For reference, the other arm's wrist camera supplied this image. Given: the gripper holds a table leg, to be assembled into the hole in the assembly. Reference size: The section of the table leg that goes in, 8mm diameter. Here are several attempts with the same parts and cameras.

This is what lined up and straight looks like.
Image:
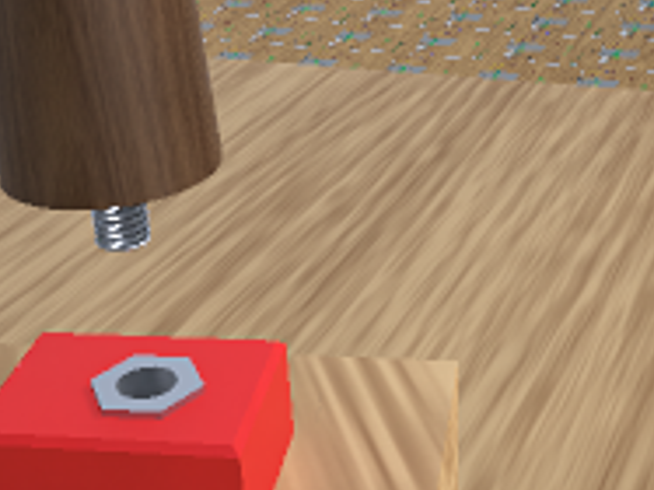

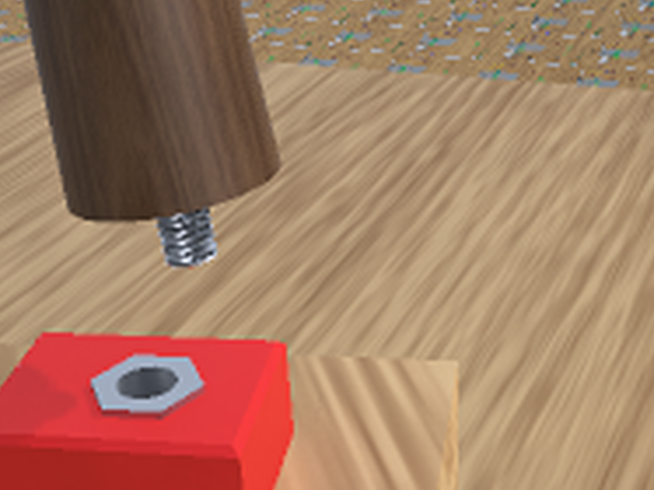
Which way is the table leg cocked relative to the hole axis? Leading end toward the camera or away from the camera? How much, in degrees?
6.1° toward

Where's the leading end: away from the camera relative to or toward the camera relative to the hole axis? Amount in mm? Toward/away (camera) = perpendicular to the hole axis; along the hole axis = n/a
0 mm

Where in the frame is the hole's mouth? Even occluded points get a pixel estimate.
[146, 382]

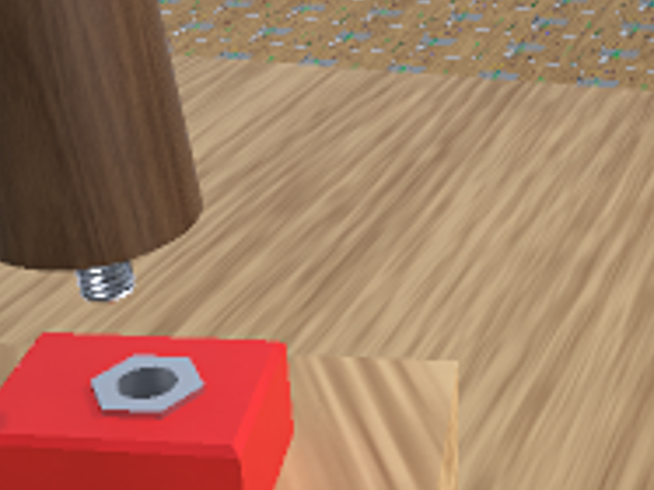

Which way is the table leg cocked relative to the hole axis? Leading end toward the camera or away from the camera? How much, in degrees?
1.3° away

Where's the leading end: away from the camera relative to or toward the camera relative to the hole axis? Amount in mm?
2 mm toward

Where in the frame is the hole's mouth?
[146, 382]

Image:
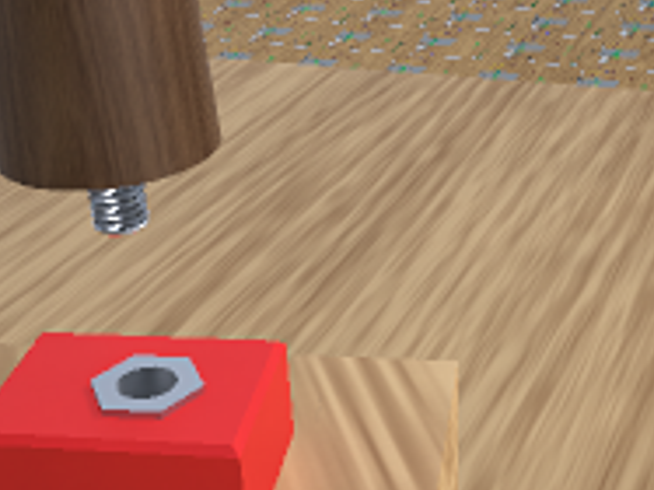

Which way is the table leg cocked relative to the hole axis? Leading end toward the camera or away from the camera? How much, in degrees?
0.0°

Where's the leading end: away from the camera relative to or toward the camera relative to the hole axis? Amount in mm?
0 mm

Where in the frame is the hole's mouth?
[146, 382]

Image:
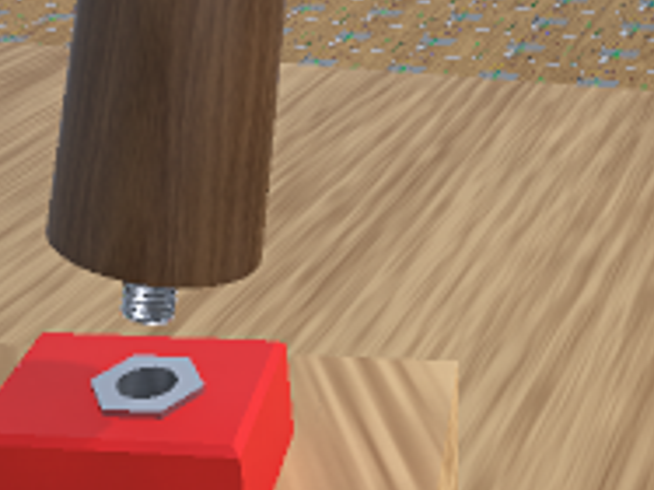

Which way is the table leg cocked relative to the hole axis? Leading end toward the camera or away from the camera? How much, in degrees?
0.9° toward

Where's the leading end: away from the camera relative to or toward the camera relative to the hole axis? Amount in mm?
1 mm toward

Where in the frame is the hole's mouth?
[146, 382]

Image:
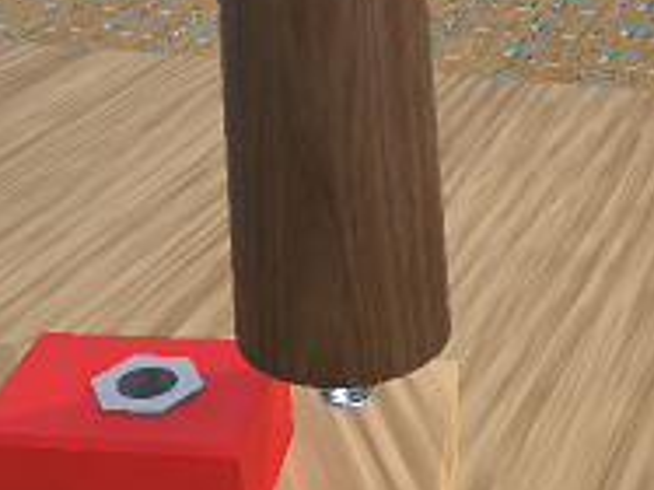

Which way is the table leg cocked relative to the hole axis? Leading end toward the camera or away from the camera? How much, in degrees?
2.5° away

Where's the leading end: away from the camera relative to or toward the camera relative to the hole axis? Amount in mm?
10 mm toward

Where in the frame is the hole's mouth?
[146, 382]
